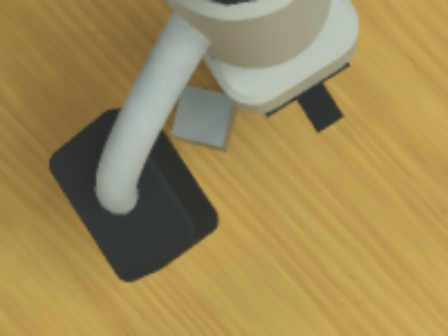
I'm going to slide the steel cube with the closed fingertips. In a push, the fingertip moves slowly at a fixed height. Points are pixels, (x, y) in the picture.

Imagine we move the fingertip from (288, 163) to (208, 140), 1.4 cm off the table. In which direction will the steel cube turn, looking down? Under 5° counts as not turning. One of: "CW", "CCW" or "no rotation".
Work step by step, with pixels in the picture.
In the picture, it goes mostly left.
The center of mass is at (205, 119).
The push's line passes below the center of mass.
Pushing left, below the center of mass, turns it clockwise.
Answer: CW
